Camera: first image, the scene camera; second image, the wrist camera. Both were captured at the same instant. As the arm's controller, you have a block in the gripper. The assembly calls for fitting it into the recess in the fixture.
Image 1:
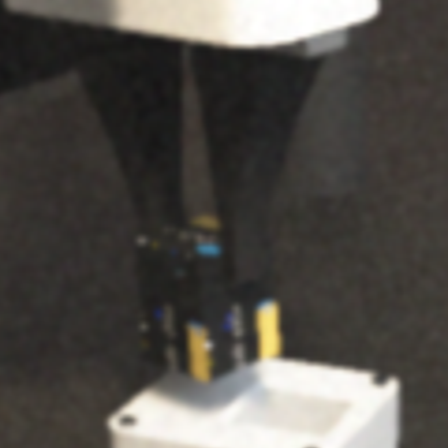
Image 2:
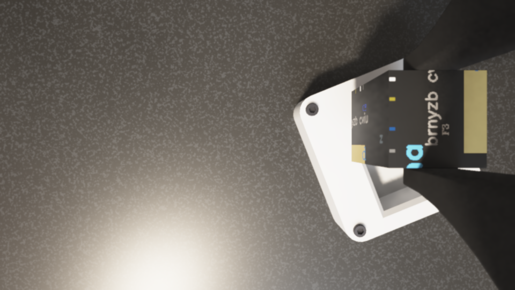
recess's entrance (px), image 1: (292, 406)
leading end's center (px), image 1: (211, 357)
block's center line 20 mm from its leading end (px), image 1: (206, 291)
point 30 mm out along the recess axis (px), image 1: (291, 308)
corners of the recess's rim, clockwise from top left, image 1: (224, 418), (265, 380), (358, 395), (320, 434)
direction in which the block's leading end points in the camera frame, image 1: [0.08, 0.91, 0.40]
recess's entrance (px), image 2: (404, 168)
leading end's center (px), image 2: (386, 126)
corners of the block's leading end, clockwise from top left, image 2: (351, 91), (421, 91), (421, 161), (351, 161)
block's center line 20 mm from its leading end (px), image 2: (410, 123)
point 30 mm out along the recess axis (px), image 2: (445, 179)
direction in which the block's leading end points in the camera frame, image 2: [0.00, 0.00, 1.00]
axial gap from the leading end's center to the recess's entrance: 14 mm
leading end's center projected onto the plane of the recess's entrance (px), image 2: (372, 126)
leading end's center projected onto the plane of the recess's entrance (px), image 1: (212, 403)

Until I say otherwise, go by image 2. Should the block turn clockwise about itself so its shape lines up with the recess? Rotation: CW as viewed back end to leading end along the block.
no

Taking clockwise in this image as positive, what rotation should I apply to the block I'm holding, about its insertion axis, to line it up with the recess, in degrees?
-22°

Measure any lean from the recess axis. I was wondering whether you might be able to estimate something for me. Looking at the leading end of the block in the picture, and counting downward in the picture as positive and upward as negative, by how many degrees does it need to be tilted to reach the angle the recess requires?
-3°

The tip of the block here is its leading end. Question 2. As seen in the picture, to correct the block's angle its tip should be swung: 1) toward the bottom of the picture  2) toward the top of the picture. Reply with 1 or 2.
2

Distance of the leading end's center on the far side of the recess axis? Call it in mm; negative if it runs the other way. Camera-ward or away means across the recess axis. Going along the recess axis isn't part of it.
-17

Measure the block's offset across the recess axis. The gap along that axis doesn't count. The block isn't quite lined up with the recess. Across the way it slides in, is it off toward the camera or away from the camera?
toward

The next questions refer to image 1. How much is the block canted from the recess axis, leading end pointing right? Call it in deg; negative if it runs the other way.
+3
